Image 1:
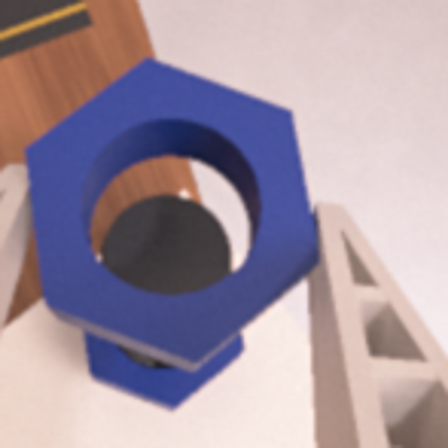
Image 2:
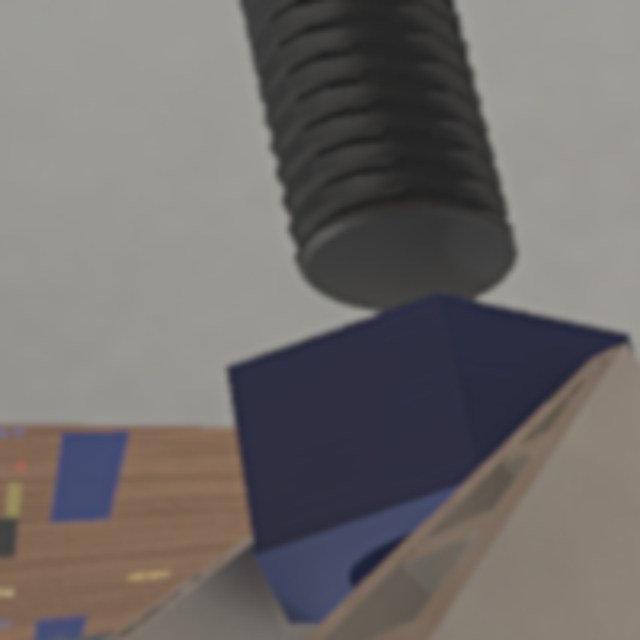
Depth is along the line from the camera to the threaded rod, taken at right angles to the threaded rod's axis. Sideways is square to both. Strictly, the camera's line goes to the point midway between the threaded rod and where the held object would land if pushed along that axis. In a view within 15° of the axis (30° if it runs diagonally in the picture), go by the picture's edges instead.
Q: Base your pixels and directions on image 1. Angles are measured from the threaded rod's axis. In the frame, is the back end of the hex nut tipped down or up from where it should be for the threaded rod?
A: down
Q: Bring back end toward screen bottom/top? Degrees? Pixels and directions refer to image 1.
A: Toward screen top, 2.5°
